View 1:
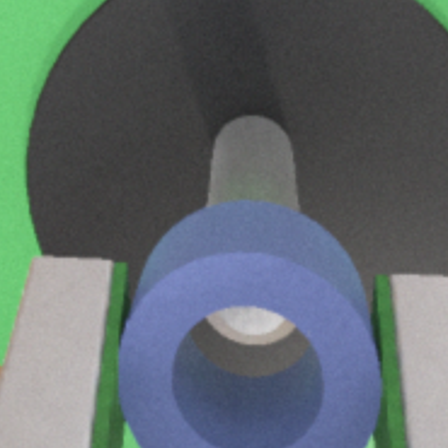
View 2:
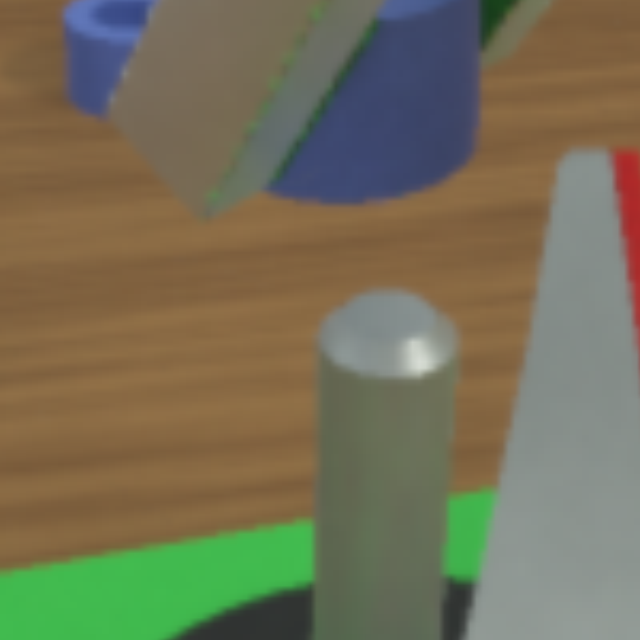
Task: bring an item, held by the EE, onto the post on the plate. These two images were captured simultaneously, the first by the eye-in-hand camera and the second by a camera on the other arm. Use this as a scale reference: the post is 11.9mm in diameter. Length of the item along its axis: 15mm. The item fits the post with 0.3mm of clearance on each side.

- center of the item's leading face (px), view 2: x=345, y=140
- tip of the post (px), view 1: x=252, y=299
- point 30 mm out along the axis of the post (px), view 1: x=253, y=444
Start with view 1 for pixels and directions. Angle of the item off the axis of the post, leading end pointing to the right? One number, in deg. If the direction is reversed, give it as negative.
1
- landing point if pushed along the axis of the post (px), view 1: x=250, y=253
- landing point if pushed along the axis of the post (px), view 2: x=341, y=295
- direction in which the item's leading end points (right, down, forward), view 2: [0.00, 0.89, 0.46]
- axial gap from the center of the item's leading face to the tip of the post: 15 mm
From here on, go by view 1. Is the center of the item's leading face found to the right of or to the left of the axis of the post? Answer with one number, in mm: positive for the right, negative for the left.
0
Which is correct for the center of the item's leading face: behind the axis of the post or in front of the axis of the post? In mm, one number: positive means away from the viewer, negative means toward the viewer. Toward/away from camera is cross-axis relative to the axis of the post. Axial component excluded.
-5
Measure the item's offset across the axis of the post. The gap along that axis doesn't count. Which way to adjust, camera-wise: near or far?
Far.
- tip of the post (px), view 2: x=389, y=316
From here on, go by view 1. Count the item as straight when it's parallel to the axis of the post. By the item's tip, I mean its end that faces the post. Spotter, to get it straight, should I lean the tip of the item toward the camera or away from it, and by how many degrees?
Toward the camera, 2°
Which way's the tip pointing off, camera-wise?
Away from the camera.
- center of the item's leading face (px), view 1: x=250, y=311
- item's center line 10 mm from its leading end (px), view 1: x=248, y=354
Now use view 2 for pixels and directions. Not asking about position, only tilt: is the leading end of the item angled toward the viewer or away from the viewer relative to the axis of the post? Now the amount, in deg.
1 degree toward
